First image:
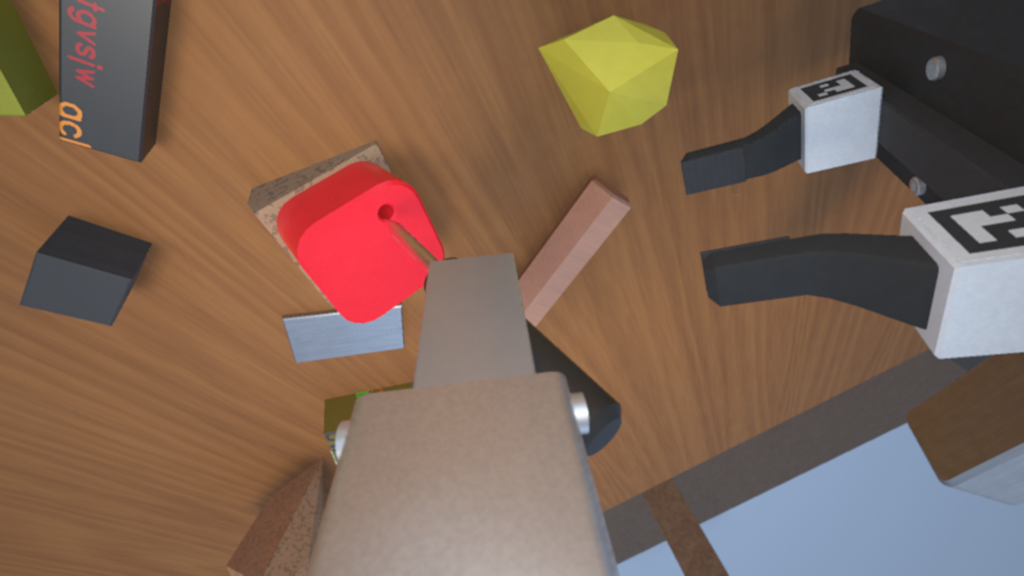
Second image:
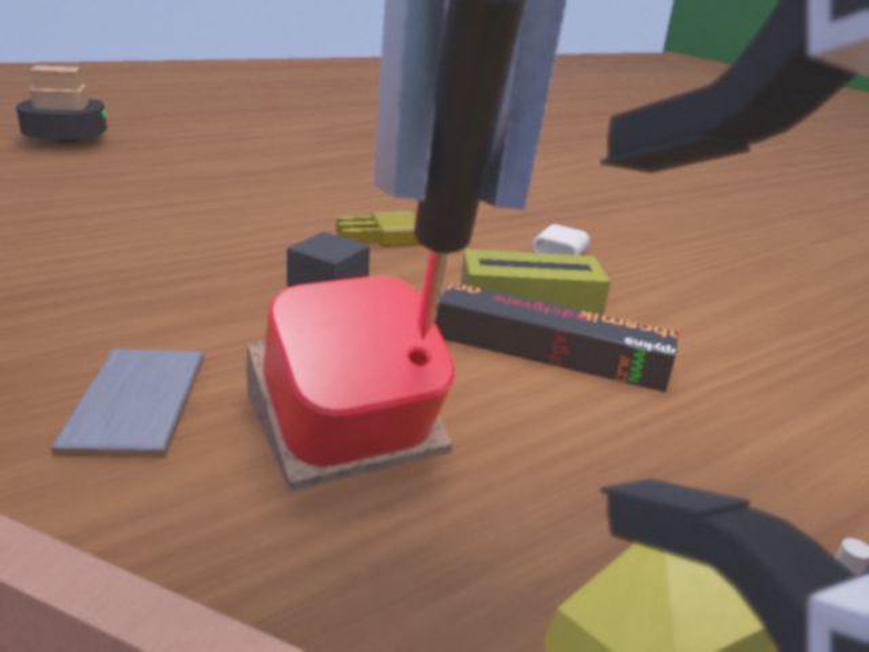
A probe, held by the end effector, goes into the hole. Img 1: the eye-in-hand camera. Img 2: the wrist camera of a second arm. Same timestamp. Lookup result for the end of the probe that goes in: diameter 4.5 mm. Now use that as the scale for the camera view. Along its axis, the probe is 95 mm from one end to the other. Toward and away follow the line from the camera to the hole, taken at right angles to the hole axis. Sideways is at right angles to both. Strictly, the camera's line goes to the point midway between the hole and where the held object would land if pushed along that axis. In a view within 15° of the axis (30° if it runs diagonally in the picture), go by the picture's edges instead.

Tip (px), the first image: x=386, y=219
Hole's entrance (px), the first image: x=387, y=213
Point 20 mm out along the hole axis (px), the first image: x=415, y=235
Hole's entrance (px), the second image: x=419, y=356
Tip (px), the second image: x=422, y=338
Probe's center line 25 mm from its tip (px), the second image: x=435, y=271
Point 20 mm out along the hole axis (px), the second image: x=436, y=305
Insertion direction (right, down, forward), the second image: [-0.23, 0.65, 0.73]
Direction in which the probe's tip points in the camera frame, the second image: [-0.13, 0.66, 0.74]
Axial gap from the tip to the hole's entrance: 4.4 mm
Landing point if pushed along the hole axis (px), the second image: x=418, y=349
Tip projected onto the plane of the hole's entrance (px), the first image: x=380, y=214
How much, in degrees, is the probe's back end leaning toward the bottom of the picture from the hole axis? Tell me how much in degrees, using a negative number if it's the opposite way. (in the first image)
4
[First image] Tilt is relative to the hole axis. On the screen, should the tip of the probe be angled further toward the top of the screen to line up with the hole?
No
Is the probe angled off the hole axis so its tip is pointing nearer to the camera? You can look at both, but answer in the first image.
Yes
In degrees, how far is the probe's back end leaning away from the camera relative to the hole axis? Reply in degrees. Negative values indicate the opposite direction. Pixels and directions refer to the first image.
4
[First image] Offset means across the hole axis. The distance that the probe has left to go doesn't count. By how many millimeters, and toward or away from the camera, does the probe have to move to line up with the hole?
1.5 mm away from the camera.
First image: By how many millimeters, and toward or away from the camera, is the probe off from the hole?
1.5 mm toward the camera.
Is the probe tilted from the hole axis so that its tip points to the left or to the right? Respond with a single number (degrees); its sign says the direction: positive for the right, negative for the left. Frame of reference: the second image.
6
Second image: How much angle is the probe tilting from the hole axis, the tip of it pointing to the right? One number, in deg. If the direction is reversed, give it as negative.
6
